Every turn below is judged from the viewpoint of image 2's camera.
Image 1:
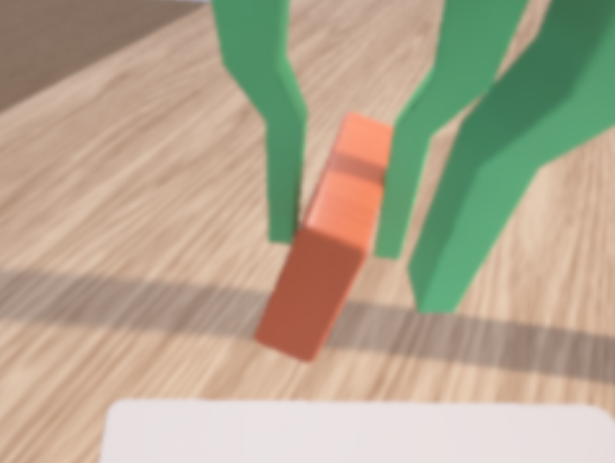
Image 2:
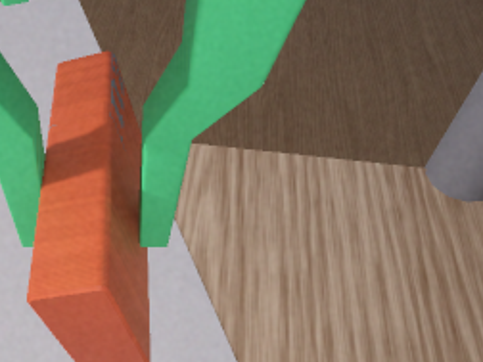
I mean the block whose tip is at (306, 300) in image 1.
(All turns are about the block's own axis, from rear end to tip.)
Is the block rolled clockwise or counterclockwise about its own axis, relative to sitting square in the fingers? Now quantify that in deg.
16 degrees counterclockwise
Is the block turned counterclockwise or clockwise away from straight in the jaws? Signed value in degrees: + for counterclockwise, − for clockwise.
16
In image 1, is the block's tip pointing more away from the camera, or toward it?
toward
